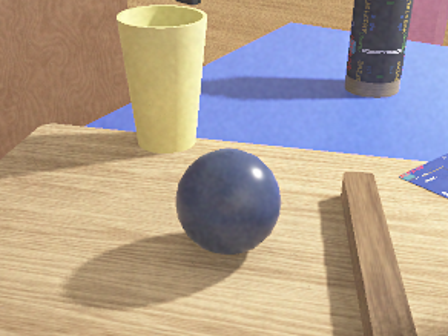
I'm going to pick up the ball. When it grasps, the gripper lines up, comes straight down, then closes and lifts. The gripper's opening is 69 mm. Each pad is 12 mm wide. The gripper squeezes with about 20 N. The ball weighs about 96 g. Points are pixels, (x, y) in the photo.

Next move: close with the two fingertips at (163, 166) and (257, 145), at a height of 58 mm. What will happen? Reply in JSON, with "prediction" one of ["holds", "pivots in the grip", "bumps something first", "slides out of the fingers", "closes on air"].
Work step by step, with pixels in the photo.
Way in: clear.
The fingers overlap it by 6 mm from their tips.
They meet a corner or a slope.
That's too steep for friction to hold.
Answer: {"prediction": "slides out of the fingers"}
